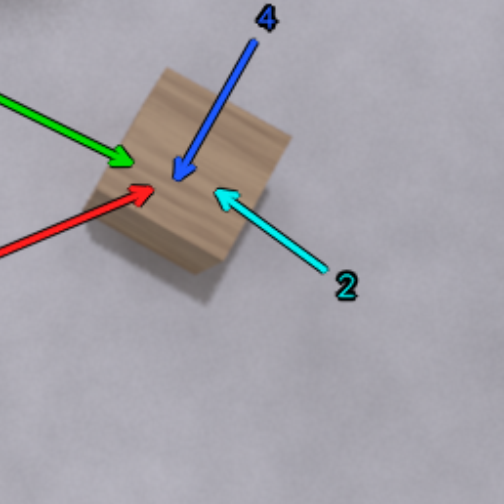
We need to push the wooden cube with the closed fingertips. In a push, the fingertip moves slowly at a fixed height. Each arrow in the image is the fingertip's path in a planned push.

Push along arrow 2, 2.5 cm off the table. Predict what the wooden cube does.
It slides along with almost no turn.
